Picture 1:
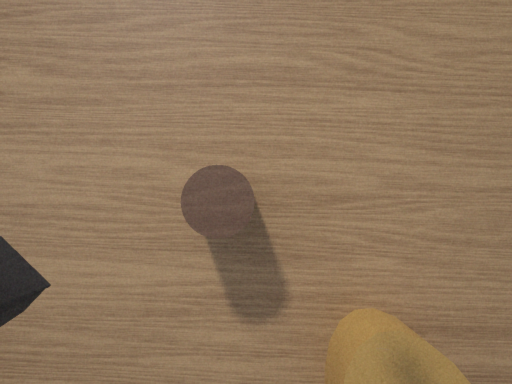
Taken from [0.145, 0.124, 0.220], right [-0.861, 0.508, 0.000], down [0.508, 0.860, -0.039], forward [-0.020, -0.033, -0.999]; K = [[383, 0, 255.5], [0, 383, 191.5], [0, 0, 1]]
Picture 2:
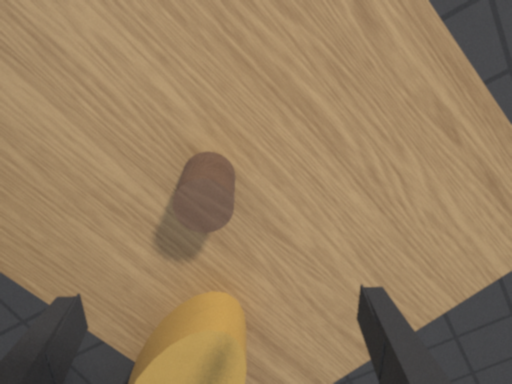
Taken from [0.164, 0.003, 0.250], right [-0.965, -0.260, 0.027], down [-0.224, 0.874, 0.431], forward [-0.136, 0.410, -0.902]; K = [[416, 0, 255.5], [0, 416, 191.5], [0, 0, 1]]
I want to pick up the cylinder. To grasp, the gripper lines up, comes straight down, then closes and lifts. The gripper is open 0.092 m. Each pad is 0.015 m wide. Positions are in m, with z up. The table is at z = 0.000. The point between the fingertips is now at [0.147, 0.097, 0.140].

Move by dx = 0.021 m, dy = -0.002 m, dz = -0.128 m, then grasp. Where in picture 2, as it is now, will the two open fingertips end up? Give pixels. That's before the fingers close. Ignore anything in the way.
[121, 155] and [274, 151]

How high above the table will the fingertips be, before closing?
0.012 m

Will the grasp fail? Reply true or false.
true
